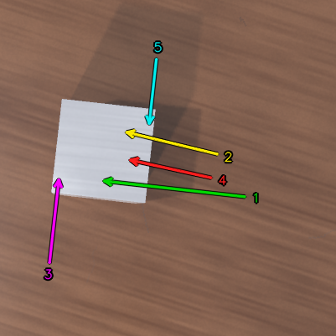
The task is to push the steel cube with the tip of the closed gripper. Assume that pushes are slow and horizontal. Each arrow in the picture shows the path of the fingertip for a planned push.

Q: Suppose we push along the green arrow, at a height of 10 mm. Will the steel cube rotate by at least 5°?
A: Yes.
